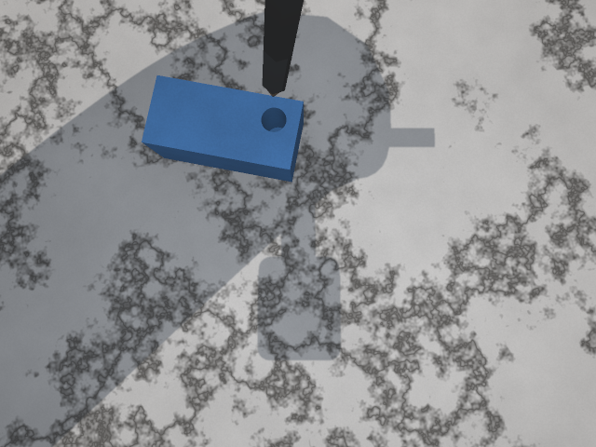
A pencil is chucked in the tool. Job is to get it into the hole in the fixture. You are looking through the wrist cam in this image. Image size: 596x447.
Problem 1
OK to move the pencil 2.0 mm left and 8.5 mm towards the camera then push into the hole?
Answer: Not yet. Tilt the pencil's top 6° left and 7° away from the camera, pivoting on its leading end. Then make that move, and guide it straight in.
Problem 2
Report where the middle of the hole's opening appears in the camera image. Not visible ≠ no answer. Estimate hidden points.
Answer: (273, 119)
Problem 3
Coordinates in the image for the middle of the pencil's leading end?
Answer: (273, 95)
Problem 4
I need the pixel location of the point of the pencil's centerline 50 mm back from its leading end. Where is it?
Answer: (279, 43)
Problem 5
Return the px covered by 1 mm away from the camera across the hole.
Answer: 2.1
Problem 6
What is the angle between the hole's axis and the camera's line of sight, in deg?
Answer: 21°
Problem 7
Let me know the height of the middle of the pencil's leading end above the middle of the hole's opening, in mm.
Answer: 6.1 mm
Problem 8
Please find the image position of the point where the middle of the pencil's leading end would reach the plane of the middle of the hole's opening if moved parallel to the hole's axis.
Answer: (274, 101)
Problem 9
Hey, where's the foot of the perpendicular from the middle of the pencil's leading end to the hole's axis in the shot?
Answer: (272, 114)
